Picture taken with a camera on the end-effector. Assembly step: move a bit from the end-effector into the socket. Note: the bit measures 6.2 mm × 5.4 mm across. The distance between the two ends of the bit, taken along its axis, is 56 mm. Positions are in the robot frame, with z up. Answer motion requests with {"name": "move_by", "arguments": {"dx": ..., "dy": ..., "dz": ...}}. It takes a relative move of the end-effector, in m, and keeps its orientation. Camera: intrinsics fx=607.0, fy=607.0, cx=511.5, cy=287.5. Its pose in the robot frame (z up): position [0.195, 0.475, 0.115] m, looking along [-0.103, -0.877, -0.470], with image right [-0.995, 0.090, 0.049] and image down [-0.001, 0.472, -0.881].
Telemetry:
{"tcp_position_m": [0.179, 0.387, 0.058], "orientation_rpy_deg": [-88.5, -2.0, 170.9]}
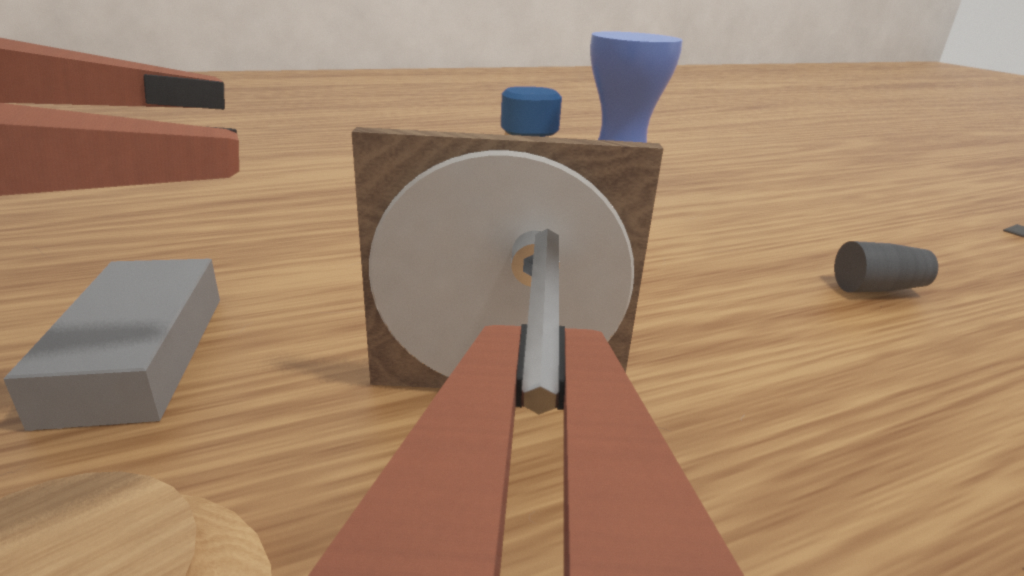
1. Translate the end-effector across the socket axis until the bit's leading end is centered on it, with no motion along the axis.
{"name": "move_by", "arguments": {"dx": 0.002, "dy": 0.000, "dz": -0.012}}
